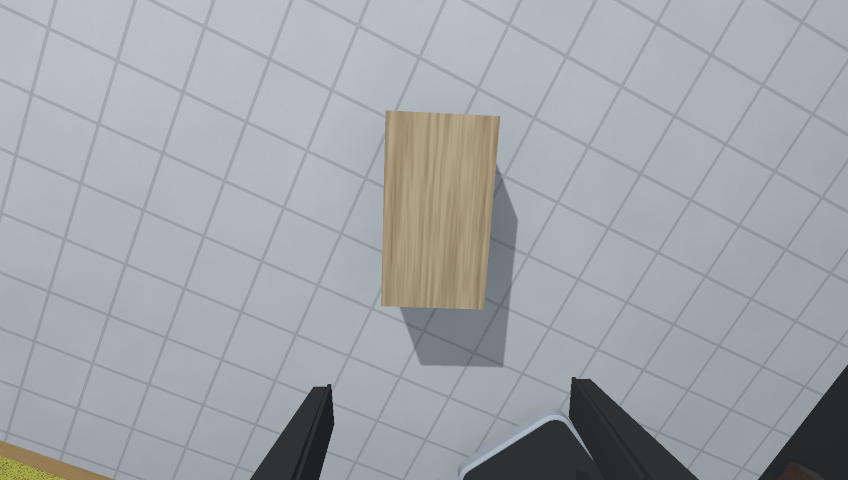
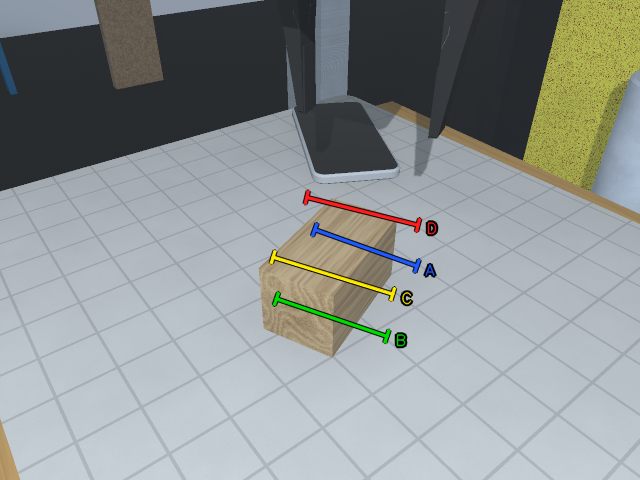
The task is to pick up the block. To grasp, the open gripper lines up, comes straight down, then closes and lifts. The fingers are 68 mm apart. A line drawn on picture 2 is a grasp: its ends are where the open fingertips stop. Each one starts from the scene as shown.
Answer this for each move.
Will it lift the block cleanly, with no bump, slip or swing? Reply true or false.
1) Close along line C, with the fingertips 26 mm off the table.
true
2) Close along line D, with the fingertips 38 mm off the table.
true
